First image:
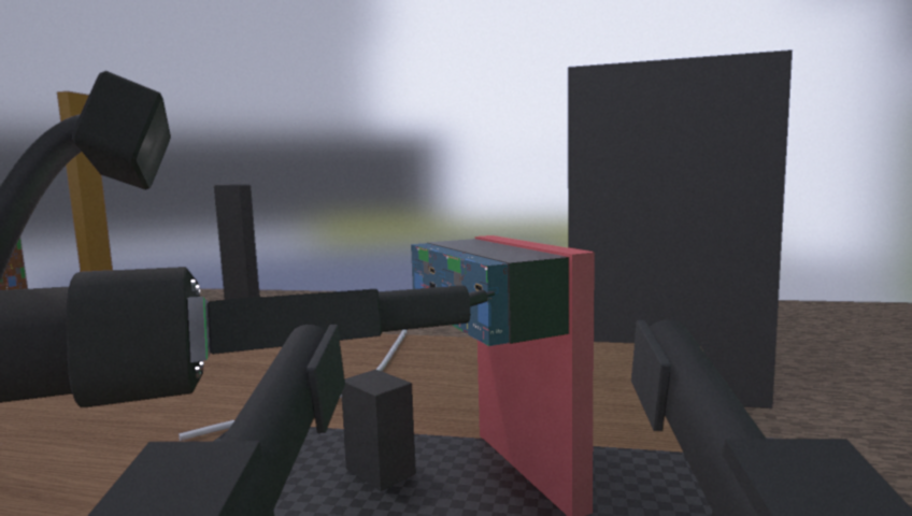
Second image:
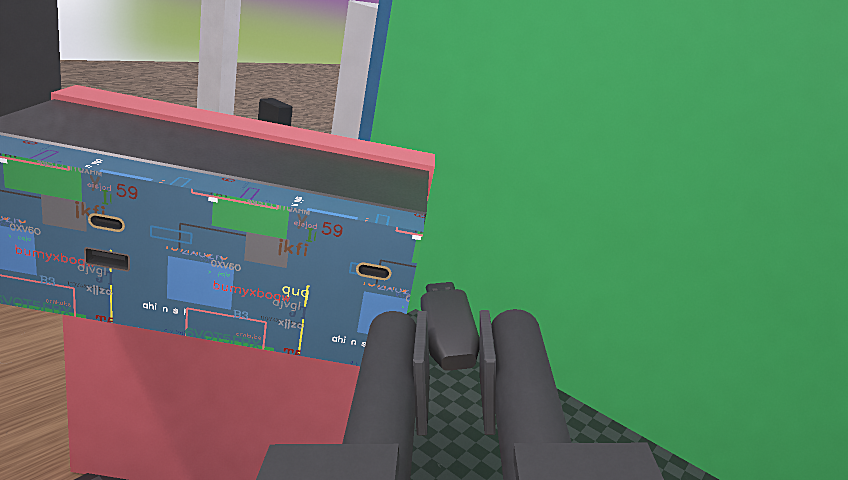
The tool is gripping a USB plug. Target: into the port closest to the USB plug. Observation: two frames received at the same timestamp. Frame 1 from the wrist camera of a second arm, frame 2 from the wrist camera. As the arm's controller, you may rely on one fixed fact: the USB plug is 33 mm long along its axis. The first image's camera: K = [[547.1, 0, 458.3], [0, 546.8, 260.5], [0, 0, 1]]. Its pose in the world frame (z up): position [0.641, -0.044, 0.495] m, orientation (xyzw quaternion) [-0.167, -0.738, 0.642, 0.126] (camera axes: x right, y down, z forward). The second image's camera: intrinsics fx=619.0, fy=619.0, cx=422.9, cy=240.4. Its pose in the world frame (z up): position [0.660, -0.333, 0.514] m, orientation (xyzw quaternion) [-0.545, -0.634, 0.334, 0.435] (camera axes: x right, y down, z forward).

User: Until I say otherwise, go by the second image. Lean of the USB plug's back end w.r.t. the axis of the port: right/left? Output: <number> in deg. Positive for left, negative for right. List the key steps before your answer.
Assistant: Leading end at (439, 285)
30 mm back along its center line: (456, 355)
If it were straight, that would be at (439, 342)
The difference has a component of 19.4 px right
At about 4.04 px/mm, that's 19.4 / 4.04 = 4.8 mm
Its back end leans asin(4.8 / 30) = 9° that way, so its leading end points left
Answer: -9

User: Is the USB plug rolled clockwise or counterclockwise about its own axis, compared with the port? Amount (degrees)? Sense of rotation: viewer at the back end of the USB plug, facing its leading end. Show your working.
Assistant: Across its leading end, its midline runs from (425, 287) to (453, 284)
Matched to the port, that would run from (425, 284) to (453, 287)
So it's rolled about 13° counterclockwise
Answer: 13° counterclockwise

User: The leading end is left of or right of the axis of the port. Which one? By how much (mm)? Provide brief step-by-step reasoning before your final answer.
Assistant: Leading end at (439, 285), port at (373, 271)
Gap along the axis ≈ 1.8 mm
Pushed straight in, it lands at (439, 283)
Its miss has a component of 66.9 px right
Scale that way ≈ 3.43 px/mm
Offset = 66.9 / 3.43 = 19.5 mm
Answer: 19.5 mm right

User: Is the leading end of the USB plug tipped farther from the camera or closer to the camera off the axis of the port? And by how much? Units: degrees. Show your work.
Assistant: Leading end at (439, 285)
30 mm back along its center line: (456, 355)
If it were straight, that would be at (439, 342)
The difference has a component of 11.6 px farther from the camera
At about 3.44 px/mm, that's 11.6 / 3.44 = 3.4 mm
Its back end leans asin(3.4 / 30) = 7° that way, so its leading end points closer to the camera
Answer: 7° closer

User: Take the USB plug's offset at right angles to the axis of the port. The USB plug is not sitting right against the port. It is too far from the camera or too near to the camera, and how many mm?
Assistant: Too far from the camera, by 1.4 mm.
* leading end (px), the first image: (491, 293)
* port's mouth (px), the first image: (478, 287)
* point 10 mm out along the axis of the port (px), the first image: (463, 289)
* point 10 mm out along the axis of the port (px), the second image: (370, 287)
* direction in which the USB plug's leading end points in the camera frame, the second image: [-0.12, -0.51, 0.85]
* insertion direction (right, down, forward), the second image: [0.03, -0.40, 0.92]
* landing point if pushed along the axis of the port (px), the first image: (493, 293)

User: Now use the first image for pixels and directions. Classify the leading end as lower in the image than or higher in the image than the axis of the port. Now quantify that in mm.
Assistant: 4.2 mm lower

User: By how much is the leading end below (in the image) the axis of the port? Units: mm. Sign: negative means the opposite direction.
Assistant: 4.2
